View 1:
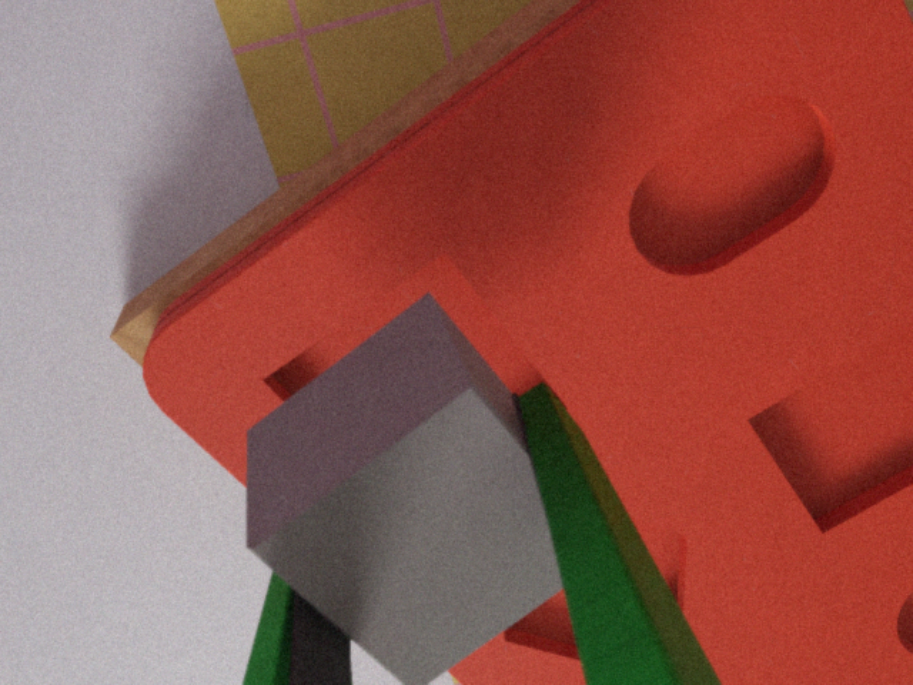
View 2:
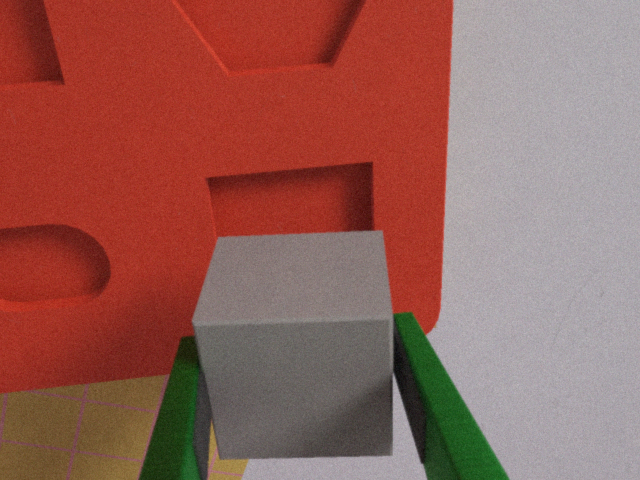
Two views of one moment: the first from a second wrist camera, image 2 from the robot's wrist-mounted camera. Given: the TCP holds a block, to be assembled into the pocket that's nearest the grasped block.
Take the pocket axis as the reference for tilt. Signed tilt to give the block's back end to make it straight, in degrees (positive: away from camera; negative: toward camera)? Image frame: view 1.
+4°

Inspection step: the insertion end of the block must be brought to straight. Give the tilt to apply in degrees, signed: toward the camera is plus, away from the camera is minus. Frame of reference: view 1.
4°

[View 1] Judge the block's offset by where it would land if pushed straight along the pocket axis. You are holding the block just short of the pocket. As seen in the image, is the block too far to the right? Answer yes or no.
No

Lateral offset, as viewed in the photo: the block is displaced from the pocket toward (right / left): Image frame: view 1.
Left

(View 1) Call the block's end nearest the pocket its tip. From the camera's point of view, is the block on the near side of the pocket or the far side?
The near side.

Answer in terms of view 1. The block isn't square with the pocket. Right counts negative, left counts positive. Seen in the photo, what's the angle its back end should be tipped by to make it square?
6°
